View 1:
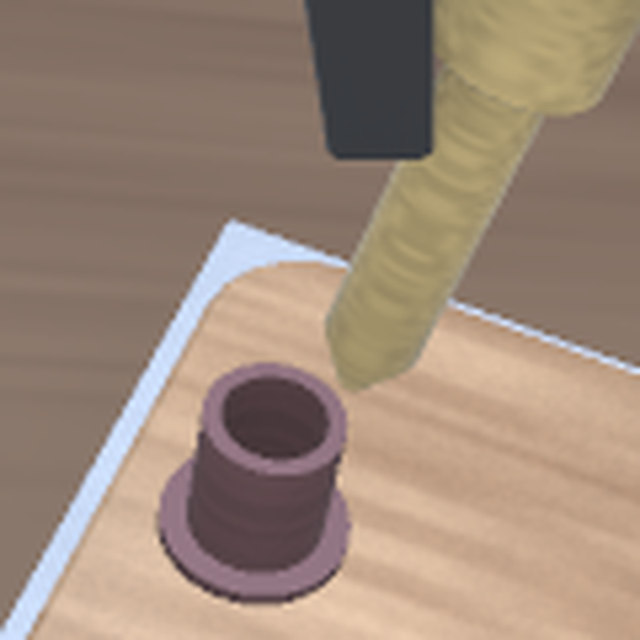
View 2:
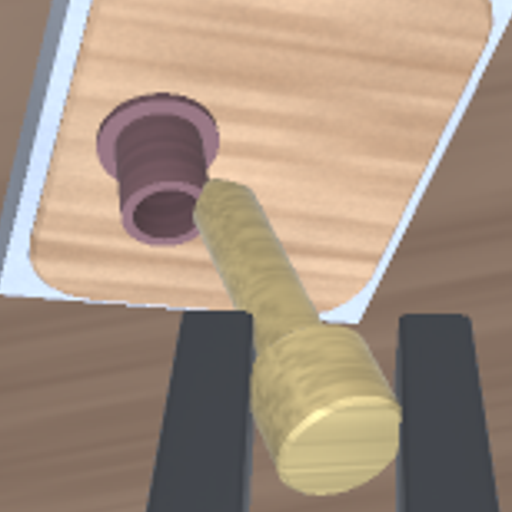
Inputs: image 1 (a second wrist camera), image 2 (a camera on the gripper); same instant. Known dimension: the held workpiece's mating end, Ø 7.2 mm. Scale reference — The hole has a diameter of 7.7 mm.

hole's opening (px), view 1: (275, 418)
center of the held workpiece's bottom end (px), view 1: (351, 380)
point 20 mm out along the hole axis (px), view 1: (316, 211)
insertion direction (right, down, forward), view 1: [-0.18, 0.58, 0.80]
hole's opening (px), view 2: (167, 214)
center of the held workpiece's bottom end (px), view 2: (213, 185)
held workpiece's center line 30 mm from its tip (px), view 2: (307, 374)
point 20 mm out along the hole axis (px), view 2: (185, 353)
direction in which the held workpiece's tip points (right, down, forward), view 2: [-0.35, -0.59, 0.73]
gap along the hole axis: 0.4 mm
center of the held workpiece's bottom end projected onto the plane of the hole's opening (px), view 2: (213, 183)
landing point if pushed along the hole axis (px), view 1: (350, 384)
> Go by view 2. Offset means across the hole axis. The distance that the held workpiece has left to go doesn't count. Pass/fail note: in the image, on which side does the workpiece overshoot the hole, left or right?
Right
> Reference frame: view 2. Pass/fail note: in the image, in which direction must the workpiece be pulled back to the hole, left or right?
Left
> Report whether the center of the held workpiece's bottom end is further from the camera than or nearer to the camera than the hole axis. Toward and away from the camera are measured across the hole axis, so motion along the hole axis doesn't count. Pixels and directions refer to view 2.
nearer
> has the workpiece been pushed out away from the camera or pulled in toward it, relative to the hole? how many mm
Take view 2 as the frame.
pulled in toward the camera, 3.8 mm
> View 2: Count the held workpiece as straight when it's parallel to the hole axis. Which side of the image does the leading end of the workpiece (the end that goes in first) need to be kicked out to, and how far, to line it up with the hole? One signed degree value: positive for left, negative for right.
-11°
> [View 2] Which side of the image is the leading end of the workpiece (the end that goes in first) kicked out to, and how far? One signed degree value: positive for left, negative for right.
11°
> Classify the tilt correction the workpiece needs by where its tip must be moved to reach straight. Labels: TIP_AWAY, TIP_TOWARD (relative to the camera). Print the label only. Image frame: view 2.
TIP_TOWARD
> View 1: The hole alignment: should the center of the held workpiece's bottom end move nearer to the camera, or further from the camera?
nearer
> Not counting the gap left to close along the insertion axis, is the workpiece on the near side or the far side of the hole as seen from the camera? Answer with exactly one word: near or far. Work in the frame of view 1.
far
